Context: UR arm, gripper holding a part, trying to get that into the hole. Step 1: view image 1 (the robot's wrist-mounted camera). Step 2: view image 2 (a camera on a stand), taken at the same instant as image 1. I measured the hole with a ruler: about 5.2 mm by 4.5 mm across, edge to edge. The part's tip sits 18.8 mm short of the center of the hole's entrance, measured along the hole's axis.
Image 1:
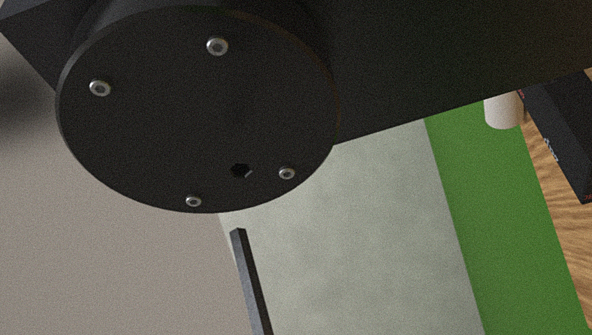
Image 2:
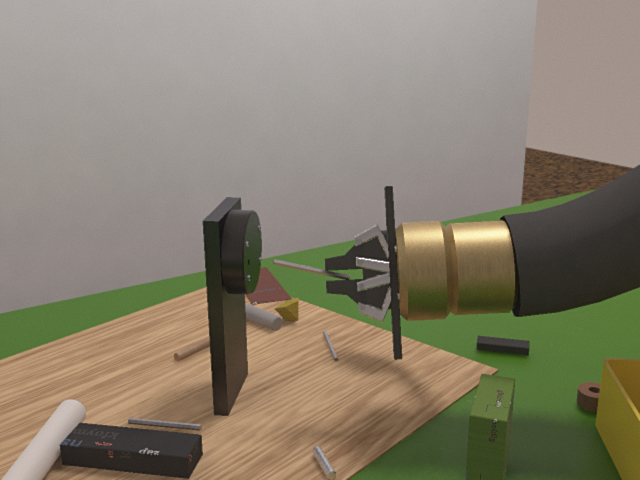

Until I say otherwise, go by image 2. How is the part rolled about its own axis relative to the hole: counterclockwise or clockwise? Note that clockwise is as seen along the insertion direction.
clockwise
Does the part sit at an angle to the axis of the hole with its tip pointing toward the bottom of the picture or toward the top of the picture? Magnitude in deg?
up, 10 degrees
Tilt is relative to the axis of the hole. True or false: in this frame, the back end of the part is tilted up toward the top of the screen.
False
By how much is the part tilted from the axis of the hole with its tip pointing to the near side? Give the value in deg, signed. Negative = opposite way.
+4
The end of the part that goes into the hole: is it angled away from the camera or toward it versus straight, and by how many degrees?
Toward the camera, 4°
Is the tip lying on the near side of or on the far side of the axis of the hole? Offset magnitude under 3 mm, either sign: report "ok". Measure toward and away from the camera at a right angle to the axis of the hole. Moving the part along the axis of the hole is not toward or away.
ok
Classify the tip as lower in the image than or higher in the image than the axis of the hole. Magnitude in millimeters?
higher, 1 mm
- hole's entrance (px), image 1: [240, 170]
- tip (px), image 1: [237, 232]
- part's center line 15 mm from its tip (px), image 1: [251, 287]
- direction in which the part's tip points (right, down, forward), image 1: [-0.27, -0.68, 0.69]
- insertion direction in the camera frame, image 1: [-0.10, -0.74, 0.66]
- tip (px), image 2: [273, 261]
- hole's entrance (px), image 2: [248, 262]
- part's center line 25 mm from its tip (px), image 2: [306, 268]
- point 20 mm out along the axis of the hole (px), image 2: [275, 263]
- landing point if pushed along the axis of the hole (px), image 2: [248, 260]
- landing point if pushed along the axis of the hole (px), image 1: [235, 171]
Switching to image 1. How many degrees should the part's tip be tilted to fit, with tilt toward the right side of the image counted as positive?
10°
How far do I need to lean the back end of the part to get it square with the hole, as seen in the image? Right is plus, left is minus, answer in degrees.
-10°
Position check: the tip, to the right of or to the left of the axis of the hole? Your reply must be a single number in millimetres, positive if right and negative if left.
-1
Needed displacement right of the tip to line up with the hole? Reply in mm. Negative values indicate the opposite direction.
+1
